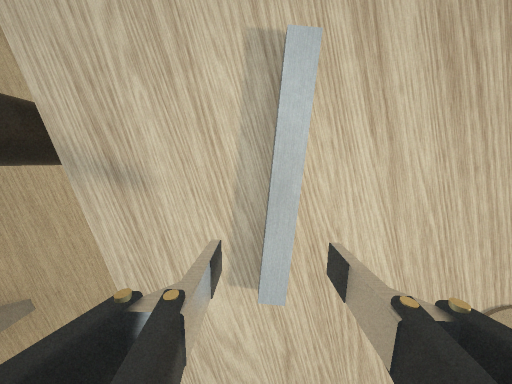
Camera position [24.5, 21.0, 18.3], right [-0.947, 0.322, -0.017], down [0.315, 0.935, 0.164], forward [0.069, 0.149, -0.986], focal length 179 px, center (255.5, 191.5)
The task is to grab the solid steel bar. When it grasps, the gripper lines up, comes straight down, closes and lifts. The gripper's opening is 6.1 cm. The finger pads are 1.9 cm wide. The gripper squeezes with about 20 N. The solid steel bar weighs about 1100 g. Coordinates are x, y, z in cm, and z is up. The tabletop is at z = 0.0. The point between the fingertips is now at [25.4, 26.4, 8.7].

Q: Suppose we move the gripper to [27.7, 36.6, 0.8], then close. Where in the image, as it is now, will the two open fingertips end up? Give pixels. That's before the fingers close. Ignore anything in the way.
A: [249, 306] and [305, 308]

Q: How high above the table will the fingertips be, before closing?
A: 0.8 cm

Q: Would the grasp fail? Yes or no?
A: Yes
